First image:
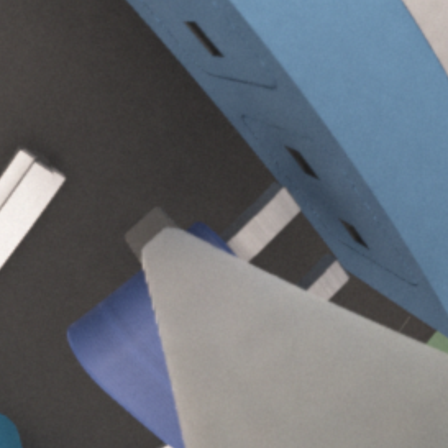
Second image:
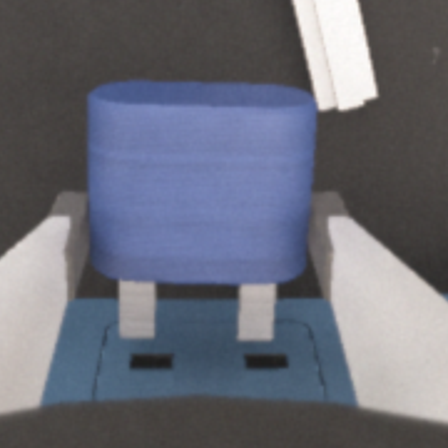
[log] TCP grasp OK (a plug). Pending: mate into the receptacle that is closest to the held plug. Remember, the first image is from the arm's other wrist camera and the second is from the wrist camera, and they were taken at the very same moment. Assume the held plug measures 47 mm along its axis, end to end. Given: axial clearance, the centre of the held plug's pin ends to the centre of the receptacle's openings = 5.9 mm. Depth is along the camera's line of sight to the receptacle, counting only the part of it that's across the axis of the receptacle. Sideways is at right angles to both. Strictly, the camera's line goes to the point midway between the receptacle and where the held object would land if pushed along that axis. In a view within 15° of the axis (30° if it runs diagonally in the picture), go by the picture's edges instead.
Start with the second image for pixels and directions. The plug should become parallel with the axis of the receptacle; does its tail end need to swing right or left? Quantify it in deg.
1° left
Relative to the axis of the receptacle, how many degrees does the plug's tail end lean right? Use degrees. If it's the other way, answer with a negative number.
1
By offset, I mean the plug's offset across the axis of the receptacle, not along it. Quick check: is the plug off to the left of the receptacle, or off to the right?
It's off to the left.
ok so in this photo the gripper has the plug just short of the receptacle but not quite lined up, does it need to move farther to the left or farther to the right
farther to the right
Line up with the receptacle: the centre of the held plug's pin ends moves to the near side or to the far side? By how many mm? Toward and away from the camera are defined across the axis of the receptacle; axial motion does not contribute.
0.4 mm to the far side
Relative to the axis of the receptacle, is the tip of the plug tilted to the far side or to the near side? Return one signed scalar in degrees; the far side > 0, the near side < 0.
1
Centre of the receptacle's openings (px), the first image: [329, 199]
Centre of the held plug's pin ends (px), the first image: [315, 231]
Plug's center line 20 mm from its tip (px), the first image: [239, 305]
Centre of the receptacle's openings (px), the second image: [208, 361]
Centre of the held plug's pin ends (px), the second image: [195, 335]
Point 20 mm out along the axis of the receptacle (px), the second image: [209, 267]
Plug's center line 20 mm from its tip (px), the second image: [198, 239]
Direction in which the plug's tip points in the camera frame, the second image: [-0.03, 0.96, 0.28]
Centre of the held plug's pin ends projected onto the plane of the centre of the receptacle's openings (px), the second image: [196, 362]
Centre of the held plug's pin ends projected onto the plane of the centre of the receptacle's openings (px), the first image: [336, 208]
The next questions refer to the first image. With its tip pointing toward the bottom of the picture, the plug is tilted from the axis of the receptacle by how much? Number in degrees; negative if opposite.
0
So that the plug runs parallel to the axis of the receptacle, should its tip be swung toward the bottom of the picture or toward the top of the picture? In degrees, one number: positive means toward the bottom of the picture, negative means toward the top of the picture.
0
